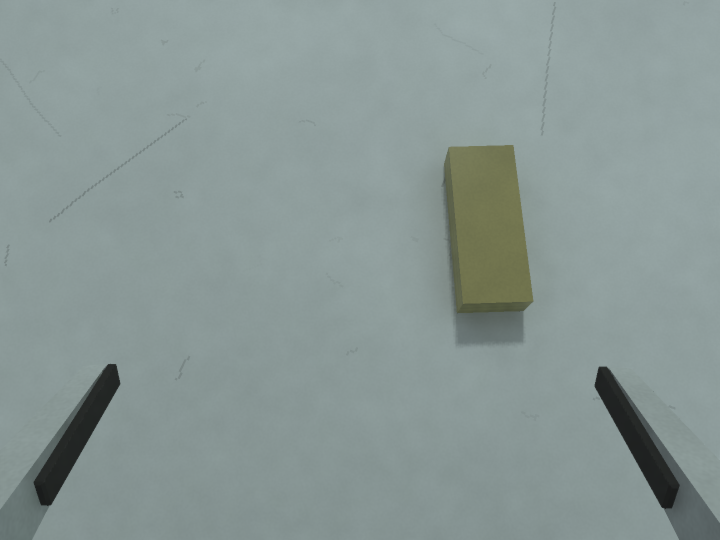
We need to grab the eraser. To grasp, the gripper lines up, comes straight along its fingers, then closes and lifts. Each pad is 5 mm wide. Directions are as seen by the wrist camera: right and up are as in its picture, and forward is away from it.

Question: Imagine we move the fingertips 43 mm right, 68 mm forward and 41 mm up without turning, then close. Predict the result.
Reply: It's held firmly, and lifts cleanly.

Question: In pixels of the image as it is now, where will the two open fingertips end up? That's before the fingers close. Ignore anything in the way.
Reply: (340, 207) and (646, 209)

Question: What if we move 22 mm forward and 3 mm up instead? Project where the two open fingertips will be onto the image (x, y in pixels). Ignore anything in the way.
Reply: (156, 346) and (559, 348)

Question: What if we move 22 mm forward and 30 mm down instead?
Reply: (156, 482) and (559, 484)

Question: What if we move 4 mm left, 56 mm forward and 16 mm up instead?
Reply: (181, 287) and (508, 289)

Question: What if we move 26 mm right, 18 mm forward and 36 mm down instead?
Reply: (260, 511) and (674, 513)

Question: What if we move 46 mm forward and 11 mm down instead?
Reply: (184, 383) and (531, 385)
